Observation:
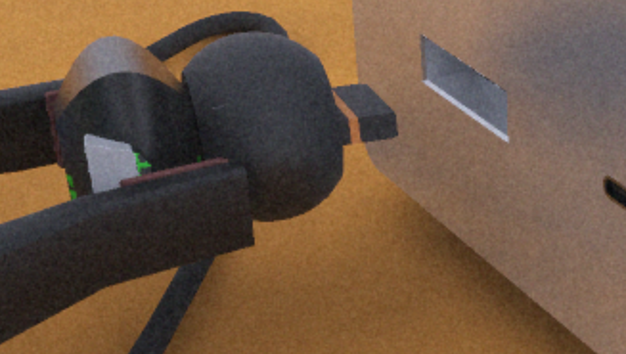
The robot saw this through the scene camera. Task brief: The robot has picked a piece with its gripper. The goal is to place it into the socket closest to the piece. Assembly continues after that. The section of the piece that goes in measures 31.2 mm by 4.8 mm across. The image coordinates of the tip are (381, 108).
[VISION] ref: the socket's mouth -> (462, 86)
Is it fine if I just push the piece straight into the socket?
No. Tilt the piece's back end 4° toward the bottom of the picture and 12° nearer to the camera, pivoting on its tip. Twist it 10° clockwise, as seen from its back end. Shift the piece 4.0 mm nearer to the camera. Then slide it straight in.

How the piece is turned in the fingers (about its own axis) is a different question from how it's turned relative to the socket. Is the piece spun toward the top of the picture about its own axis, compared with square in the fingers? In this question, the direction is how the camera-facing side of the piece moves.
yes

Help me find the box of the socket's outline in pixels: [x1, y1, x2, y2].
[421, 37, 506, 138]

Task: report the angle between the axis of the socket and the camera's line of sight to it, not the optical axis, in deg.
65

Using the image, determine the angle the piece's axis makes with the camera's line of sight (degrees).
81

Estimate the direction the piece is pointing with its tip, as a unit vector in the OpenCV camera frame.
[0.96, -0.18, 0.21]

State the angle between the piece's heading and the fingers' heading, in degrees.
13

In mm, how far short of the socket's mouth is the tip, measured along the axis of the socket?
16.3 mm

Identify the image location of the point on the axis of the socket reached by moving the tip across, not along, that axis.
(388, 102)

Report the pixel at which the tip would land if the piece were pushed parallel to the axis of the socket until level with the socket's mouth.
(455, 92)

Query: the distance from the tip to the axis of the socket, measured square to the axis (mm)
4.1
